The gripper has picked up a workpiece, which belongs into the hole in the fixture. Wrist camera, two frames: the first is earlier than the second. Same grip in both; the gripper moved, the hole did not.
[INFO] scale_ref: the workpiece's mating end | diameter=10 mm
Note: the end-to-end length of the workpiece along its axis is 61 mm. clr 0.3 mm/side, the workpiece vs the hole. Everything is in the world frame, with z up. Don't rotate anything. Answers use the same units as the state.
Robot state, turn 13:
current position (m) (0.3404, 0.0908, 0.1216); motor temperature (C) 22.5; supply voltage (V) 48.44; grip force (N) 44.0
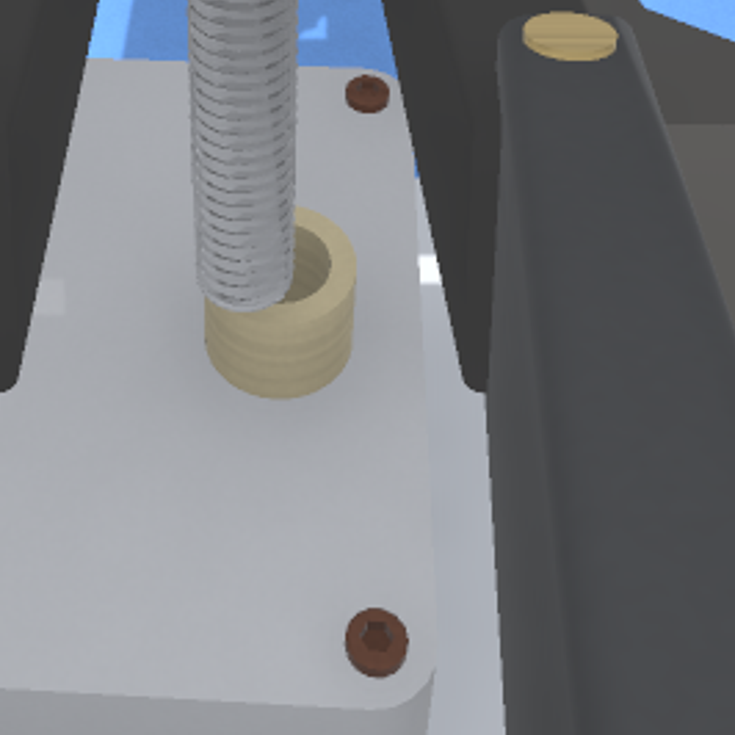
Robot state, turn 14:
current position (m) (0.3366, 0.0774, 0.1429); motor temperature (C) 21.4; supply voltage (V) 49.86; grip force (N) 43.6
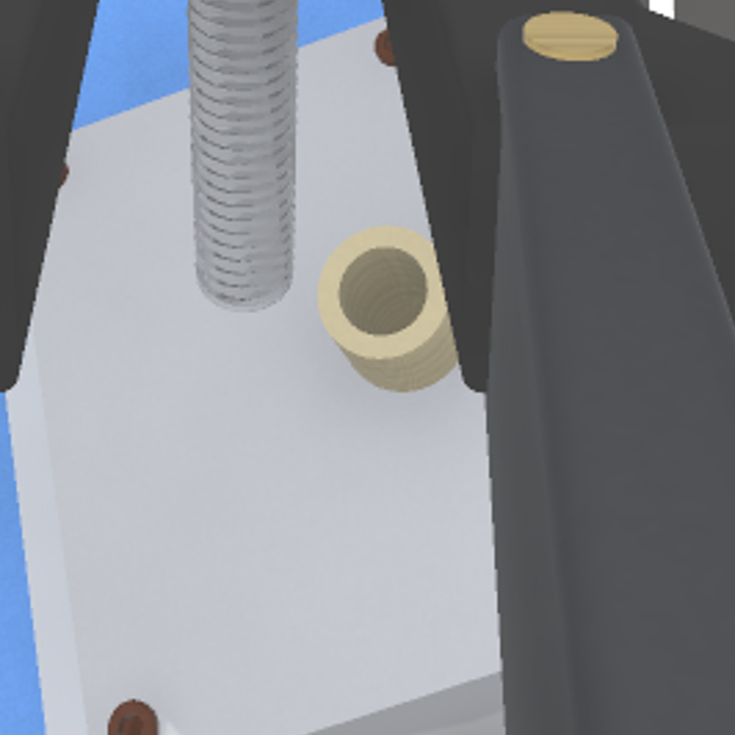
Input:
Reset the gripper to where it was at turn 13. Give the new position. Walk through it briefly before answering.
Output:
Now at (0.3366, 0.0774, 0.1429)
Move by (0.0038, 0.0134, -0.0213)
x: 0.3366 + 0.0038 = 0.3404
y: 0.0774 + 0.0134 = 0.0908
z: 0.1429 - 0.0213 = 0.1216
Final answer: (0.3404, 0.0908, 0.1216)
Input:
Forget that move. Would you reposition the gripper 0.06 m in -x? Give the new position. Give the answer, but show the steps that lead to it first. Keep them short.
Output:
Now at (0.3366, 0.0774, 0.1429)
Move by (-0.0600, 0.0000, 0.0000)
x: 0.3366 - 0.0600 = 0.2766
y: 0.0774 + 0.0000 = 0.0774
z: 0.1429 + 0.0000 = 0.1429
Final answer: (0.2766, 0.0774, 0.1429)
